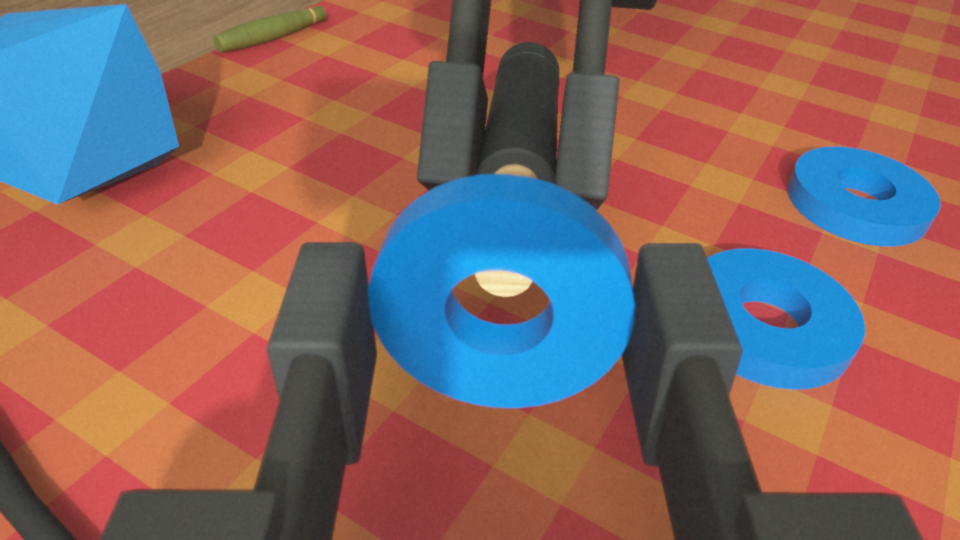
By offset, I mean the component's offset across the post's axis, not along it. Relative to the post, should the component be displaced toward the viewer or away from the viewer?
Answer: Toward the viewer
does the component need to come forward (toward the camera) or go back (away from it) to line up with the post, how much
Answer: forward, 2.2 mm
